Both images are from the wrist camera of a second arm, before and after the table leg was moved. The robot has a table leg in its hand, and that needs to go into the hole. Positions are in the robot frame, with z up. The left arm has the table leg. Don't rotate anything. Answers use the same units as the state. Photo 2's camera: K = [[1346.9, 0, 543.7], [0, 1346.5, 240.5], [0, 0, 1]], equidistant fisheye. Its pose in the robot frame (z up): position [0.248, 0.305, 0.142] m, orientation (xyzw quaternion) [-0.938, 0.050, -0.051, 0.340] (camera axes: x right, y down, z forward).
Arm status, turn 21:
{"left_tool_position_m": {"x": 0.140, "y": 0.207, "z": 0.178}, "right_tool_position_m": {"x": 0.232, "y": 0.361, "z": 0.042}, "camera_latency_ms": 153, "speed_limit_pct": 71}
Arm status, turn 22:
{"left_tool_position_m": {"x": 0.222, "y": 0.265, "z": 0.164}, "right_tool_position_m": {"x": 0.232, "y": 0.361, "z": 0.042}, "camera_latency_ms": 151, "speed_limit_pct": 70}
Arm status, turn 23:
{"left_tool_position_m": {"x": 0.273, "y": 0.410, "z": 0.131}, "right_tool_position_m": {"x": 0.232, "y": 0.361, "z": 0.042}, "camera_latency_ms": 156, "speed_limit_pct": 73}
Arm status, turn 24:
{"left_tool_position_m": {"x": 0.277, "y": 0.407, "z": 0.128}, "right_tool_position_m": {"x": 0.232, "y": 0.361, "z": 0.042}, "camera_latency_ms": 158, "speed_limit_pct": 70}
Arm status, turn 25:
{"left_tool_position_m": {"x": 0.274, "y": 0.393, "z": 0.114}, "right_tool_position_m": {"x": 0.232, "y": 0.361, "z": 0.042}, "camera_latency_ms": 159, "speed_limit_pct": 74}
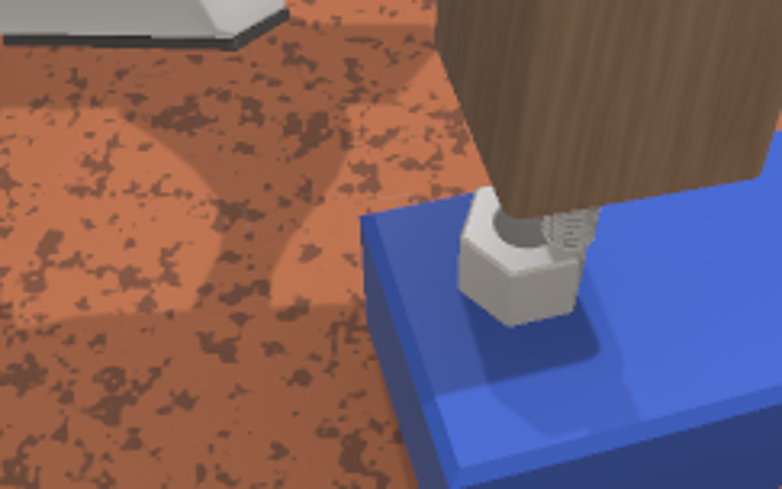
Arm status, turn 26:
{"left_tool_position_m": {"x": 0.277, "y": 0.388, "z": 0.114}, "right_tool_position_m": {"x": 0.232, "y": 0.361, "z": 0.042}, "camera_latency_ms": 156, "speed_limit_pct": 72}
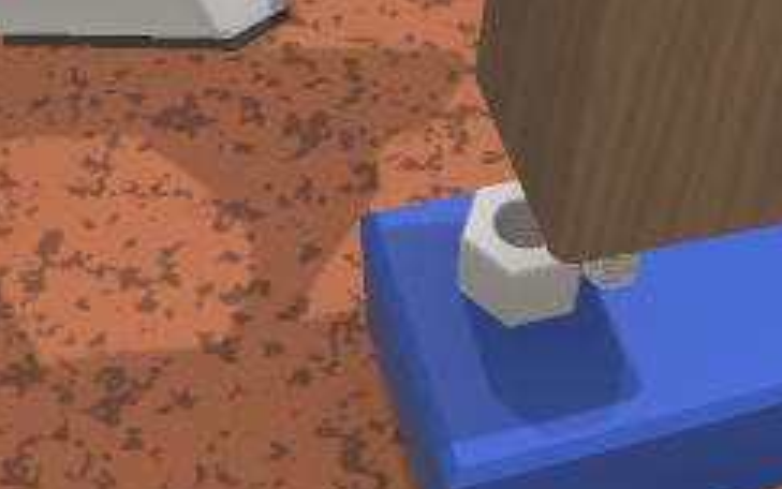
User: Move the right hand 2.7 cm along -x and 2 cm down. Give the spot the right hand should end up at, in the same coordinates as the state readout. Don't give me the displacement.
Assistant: {"x": 0.205, "y": 0.361, "z": 0.022}
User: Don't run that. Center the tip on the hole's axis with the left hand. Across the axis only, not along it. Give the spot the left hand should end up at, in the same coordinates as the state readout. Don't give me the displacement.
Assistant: {"x": 0.269, "y": 0.395, "z": 0.114}
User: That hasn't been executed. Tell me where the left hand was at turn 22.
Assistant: {"x": 0.222, "y": 0.265, "z": 0.164}
